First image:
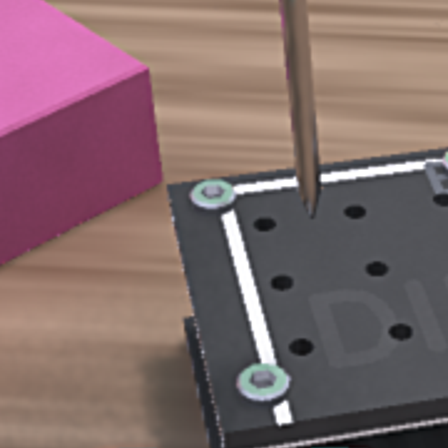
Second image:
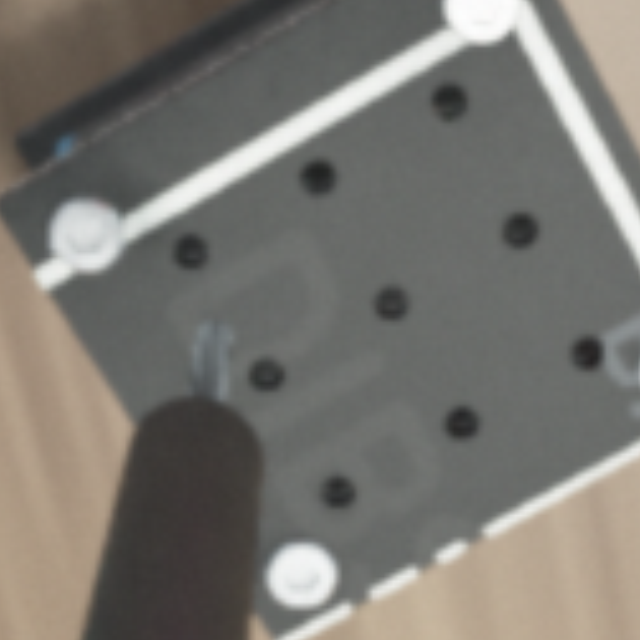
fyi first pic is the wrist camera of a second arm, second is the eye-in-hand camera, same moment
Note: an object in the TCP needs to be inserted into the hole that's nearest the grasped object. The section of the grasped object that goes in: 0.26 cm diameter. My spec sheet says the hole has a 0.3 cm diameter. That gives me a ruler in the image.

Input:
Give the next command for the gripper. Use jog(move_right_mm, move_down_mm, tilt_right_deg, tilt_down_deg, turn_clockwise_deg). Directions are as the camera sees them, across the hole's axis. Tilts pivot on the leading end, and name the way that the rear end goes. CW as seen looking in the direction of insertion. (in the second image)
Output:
jog(-2.1, -1.0, 2, 2, 0)
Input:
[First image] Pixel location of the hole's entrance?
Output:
(301, 347)
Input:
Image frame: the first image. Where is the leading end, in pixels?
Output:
(312, 217)
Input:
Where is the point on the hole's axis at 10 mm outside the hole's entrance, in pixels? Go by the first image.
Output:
(299, 279)
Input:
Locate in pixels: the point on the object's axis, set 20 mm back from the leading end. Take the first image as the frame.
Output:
(297, 50)
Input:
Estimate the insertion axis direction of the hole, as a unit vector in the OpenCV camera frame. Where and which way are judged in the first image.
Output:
[0.00, 0.66, 0.75]
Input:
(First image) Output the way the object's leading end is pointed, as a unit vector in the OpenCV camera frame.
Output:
[0.05, 0.64, 0.77]
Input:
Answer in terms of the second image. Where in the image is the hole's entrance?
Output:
(190, 252)
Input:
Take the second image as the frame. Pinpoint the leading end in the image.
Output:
(217, 324)
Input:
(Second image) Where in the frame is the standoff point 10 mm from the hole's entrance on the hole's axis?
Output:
(189, 286)
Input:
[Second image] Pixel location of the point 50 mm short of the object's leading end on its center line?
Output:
(182, 542)
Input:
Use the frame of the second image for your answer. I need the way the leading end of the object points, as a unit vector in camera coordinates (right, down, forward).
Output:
[-0.02, -0.39, 0.92]
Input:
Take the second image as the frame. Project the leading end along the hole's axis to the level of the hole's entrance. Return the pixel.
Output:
(217, 264)
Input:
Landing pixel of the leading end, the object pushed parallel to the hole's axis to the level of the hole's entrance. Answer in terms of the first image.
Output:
(315, 337)
